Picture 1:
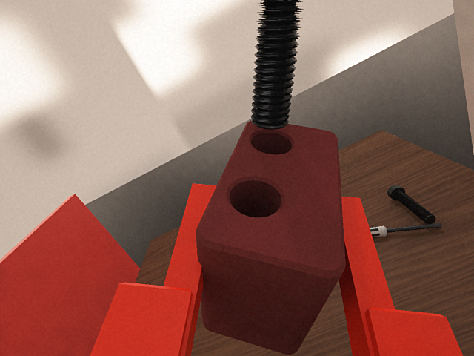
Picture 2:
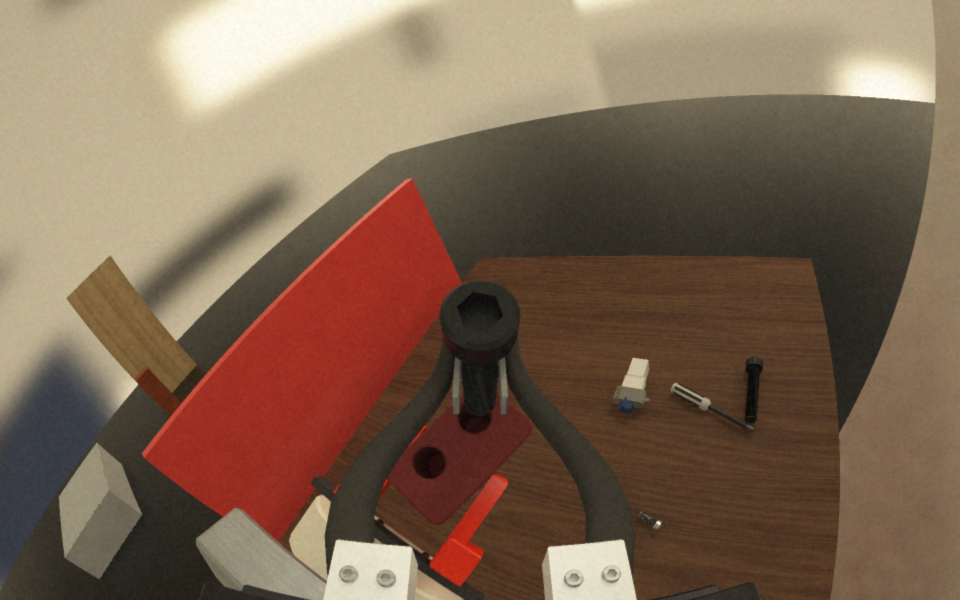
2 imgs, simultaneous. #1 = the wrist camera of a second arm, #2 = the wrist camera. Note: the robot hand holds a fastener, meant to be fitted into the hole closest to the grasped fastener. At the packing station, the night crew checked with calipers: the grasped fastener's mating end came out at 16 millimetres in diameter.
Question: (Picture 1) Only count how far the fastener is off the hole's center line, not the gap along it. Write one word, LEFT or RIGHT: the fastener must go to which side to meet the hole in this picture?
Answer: RIGHT
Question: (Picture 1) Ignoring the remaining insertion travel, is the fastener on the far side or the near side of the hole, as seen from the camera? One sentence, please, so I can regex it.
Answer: It is on the far side.
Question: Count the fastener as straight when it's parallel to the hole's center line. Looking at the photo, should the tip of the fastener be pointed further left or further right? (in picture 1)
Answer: It should be pointed further left.
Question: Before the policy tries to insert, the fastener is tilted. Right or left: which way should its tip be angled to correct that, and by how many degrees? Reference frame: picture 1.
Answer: Left, 3 degrees
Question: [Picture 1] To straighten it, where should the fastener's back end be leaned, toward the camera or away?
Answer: It should be leaned toward the camera.
